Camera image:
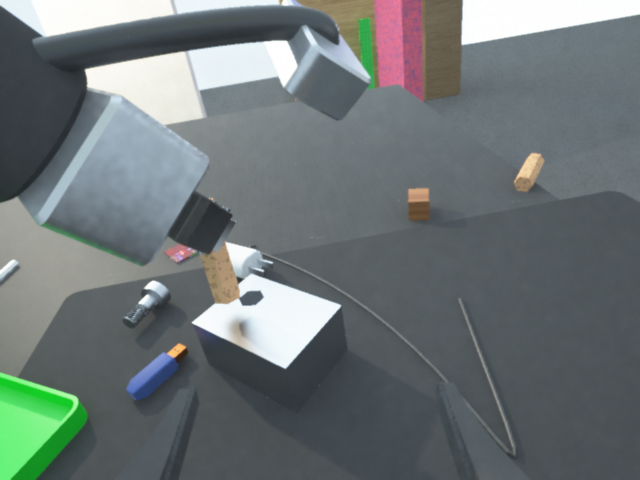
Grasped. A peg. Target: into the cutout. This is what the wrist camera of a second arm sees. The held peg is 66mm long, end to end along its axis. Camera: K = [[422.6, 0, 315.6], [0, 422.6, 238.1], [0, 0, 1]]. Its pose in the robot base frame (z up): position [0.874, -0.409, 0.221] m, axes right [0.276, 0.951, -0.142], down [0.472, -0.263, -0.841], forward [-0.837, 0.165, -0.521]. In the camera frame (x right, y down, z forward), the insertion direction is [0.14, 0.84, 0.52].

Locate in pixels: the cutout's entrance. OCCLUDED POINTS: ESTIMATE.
x=251, y=298

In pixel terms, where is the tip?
x=228, y=297

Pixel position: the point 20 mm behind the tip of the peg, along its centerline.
x=219, y=270

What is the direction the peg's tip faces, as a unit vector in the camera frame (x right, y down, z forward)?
[0.18, 0.90, 0.40]

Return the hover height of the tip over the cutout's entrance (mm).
12.8

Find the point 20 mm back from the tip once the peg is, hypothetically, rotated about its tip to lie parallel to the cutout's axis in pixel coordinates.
x=220, y=272

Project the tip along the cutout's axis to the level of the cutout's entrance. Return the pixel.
x=232, y=311

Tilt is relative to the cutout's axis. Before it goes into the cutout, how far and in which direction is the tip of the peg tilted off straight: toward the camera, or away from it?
8° toward the camera

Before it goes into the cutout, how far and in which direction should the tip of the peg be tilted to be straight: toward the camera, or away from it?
8° away from the camera

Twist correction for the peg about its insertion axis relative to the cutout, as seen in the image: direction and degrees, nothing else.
counterclockwise 13°

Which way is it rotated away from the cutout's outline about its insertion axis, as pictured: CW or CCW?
CW

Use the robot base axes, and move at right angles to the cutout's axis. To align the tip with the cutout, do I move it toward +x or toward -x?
-x

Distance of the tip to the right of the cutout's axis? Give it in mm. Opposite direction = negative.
-14.6

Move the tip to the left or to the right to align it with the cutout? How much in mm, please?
14.6 mm right

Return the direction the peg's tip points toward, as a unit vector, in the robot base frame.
[0.13, 0.00, -0.99]

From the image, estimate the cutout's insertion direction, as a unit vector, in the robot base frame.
[0.00, 0.00, -1.00]

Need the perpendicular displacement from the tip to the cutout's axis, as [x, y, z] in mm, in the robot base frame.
[-8.8, 14.2, 0.0]

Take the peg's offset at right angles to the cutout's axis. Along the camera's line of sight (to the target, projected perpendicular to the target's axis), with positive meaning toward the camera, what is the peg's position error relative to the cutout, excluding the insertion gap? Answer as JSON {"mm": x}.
{"mm": 8.1}
